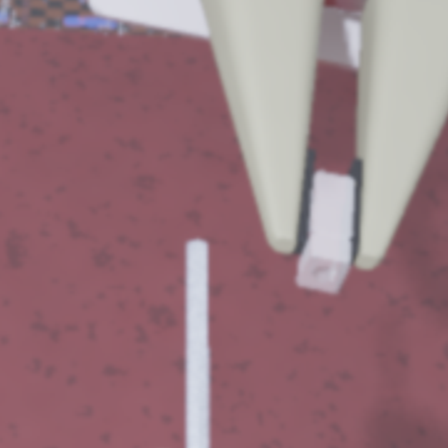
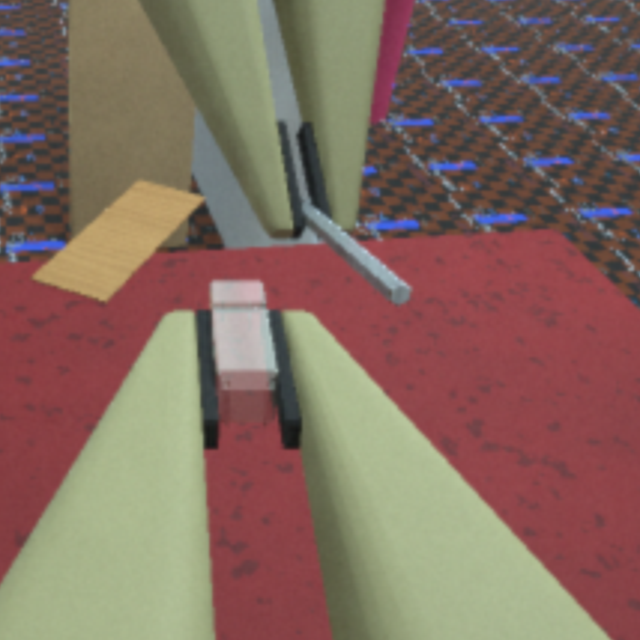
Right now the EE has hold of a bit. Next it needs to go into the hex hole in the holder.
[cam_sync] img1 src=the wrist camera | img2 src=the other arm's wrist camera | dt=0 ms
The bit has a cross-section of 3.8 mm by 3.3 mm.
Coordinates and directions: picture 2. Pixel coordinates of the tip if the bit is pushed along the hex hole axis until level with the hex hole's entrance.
(401, 297)
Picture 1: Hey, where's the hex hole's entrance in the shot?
(323, 274)
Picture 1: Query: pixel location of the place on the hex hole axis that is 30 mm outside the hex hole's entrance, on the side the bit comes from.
(313, 408)
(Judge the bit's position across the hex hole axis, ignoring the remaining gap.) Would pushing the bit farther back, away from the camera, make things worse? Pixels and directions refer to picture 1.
No
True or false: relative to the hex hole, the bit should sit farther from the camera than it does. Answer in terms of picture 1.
True
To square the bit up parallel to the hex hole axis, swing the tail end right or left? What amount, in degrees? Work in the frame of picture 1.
left, 8°
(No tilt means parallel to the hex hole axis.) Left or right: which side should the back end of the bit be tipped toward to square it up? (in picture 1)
Left
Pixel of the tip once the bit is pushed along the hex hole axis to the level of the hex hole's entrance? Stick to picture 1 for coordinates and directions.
(197, 243)
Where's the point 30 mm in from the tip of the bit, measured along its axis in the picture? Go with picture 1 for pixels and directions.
(197, 395)
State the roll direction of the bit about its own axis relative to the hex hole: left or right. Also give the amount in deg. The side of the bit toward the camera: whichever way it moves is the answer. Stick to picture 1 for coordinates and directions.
Hard to tell from this view: probably between 30° left and 2° right. A closer look or another angle would help.
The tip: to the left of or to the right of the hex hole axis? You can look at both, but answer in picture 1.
left
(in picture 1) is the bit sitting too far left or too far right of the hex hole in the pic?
too far left
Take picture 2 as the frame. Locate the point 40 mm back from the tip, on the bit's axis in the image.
(315, 220)
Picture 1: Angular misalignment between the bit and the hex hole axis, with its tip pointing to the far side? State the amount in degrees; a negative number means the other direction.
-12
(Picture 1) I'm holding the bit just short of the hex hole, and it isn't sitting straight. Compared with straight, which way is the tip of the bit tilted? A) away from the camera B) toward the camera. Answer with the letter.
B
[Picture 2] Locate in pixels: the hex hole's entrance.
(235, 306)
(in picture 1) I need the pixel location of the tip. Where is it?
(196, 245)
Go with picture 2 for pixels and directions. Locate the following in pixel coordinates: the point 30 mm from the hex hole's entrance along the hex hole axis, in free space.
(224, 216)
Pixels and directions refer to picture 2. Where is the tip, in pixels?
(400, 295)
